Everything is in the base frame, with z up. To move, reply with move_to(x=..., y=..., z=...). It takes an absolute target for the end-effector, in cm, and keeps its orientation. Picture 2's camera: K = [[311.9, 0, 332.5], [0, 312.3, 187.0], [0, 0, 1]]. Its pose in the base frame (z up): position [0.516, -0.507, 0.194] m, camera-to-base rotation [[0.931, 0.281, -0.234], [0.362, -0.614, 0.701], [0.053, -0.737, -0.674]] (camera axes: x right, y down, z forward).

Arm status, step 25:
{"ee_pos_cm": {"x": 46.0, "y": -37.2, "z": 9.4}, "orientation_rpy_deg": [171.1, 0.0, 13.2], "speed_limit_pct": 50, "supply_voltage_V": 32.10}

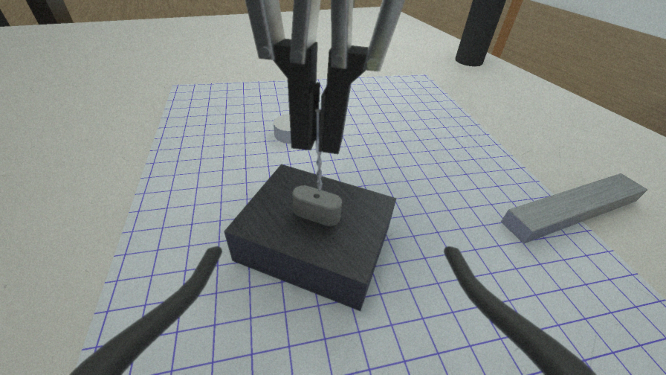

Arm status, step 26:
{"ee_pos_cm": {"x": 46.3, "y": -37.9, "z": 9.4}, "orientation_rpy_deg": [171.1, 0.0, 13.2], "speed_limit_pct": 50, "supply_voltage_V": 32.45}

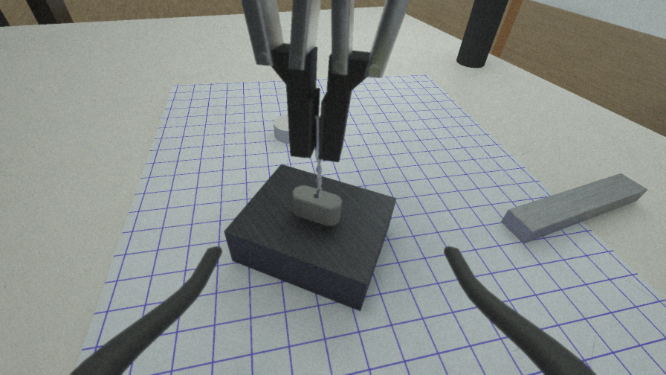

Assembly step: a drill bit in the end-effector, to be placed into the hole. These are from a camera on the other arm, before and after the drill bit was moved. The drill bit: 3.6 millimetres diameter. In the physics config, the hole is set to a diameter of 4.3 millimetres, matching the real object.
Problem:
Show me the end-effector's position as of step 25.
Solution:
{"x": 46.0, "y": -37.2, "z": 9.4}

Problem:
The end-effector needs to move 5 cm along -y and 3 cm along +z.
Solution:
move_to(x=46.3, y=-42.9, z=12.4)

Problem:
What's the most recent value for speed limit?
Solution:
50%
